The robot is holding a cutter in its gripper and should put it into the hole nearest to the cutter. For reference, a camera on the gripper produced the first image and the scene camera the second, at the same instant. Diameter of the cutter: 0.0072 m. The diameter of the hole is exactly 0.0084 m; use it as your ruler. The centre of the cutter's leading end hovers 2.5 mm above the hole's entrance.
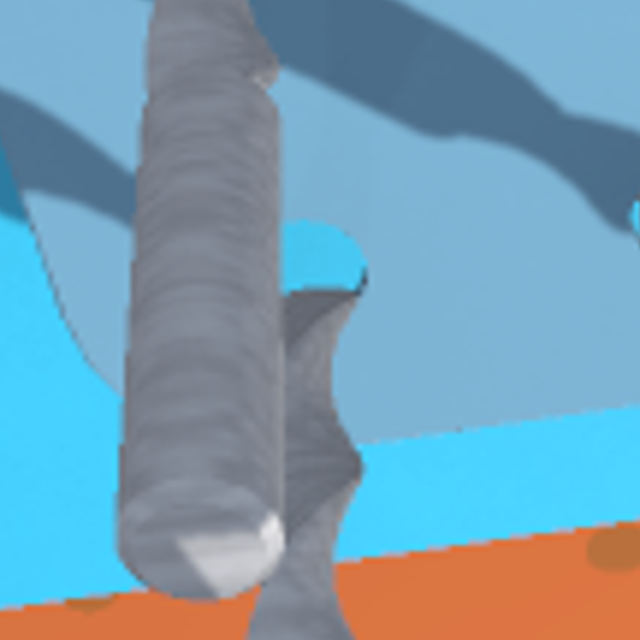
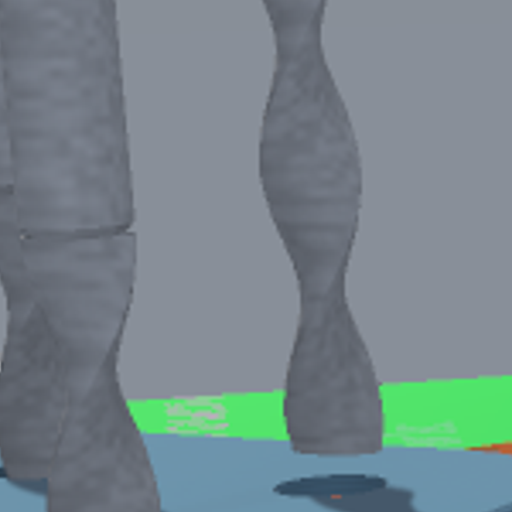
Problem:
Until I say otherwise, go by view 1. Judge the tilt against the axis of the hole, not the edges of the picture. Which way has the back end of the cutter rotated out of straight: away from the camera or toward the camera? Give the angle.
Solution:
Toward the camera, 2.0°
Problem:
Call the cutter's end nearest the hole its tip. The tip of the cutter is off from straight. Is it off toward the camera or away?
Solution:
away
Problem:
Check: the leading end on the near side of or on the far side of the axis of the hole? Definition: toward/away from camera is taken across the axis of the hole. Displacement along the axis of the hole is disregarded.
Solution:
far side
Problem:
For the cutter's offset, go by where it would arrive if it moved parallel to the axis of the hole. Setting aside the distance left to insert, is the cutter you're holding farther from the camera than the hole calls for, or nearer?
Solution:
Farther
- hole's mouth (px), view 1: (304, 273)
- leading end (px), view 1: (305, 309)
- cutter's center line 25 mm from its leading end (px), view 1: (306, 562)
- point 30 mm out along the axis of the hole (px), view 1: (309, 590)
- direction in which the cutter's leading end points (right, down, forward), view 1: [-0.05, -0.75, 0.66]
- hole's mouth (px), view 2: (330, 485)
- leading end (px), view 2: (337, 450)
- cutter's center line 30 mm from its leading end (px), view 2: (298, 41)
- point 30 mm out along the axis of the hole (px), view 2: (299, 76)
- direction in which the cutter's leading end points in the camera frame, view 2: [0.04, 0.96, 0.27]
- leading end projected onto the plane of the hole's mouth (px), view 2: (339, 483)
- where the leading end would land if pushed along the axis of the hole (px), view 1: (305, 286)
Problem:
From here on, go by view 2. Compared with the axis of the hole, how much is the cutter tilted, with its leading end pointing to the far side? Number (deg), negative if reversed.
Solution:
+1.7
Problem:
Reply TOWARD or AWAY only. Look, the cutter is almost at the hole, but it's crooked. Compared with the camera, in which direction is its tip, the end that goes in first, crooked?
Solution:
AWAY
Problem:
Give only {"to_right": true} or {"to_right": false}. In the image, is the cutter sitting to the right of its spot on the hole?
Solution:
{"to_right": true}
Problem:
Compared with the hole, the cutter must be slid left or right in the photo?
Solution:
Left
